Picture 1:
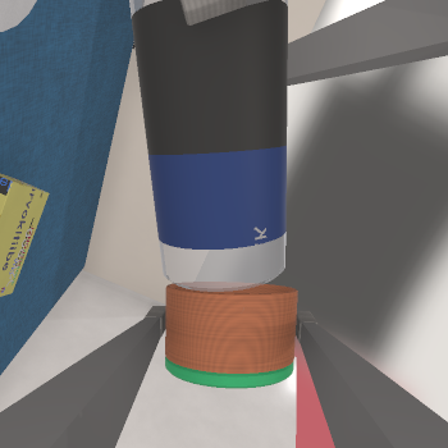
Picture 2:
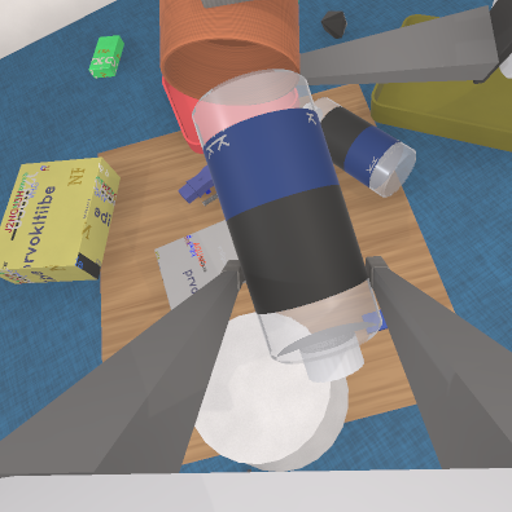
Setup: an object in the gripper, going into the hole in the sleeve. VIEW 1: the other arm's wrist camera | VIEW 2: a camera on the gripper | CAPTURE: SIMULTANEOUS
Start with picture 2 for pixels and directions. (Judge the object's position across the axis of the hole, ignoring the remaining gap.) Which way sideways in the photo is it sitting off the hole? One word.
right

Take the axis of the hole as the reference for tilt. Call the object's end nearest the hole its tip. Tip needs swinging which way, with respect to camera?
Away from the camera.

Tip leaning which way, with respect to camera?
Toward the camera.

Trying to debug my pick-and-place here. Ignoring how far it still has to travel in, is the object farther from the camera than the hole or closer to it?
Farther

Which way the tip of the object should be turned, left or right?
It should be turned to the right.
